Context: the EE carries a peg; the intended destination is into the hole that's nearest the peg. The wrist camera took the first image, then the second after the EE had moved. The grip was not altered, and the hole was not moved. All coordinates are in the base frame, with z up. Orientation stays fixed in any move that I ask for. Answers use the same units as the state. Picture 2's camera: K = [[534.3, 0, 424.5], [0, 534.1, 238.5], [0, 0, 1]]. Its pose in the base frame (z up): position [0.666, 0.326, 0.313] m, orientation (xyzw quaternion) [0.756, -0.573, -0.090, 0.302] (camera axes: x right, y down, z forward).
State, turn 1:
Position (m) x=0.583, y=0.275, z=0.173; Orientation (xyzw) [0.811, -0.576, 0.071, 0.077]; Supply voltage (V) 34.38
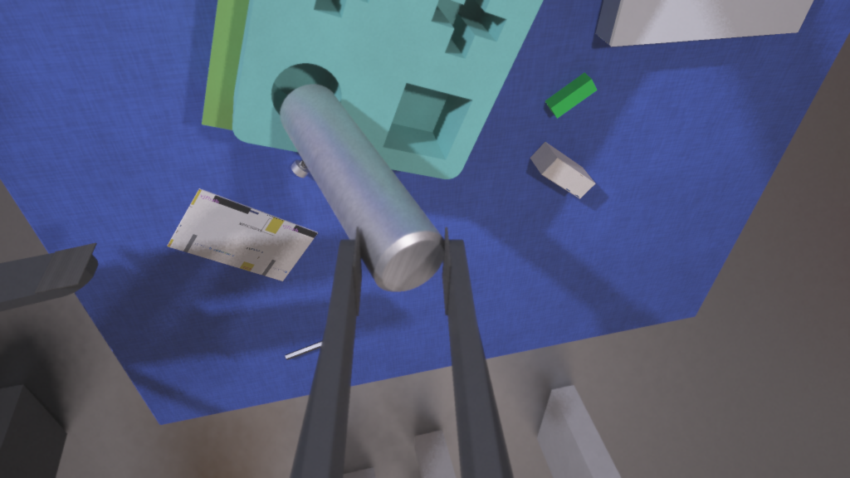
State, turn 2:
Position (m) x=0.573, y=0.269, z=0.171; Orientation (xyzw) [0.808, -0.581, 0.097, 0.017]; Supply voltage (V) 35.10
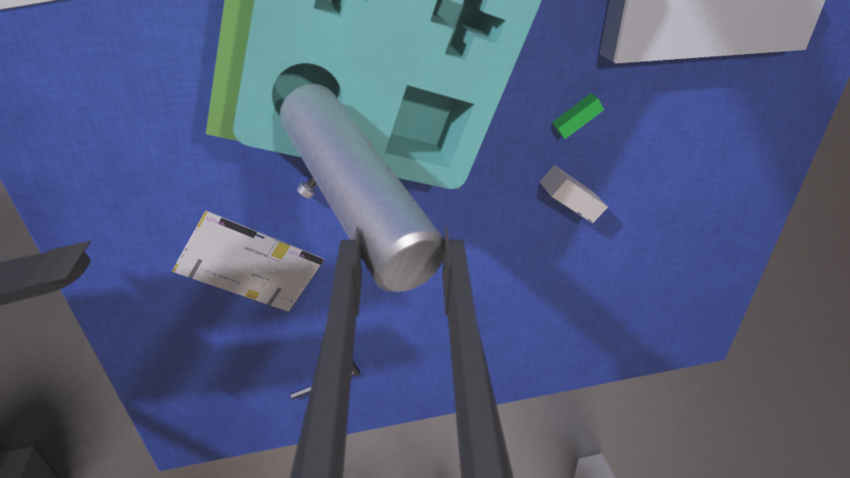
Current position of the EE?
x=0.573, y=0.269, z=0.171
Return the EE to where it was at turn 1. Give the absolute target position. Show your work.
Now at x=0.573, y=0.269, z=0.171
Move by x=0.010, y=0.006, z=0.002
x: 0.573 + 0.010 = 0.583
y: 0.269 + 0.006 = 0.275
z: 0.171 + 0.002 = 0.173
Final answer: x=0.583, y=0.275, z=0.173
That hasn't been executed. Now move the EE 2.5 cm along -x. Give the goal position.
x=0.548, y=0.269, z=0.171
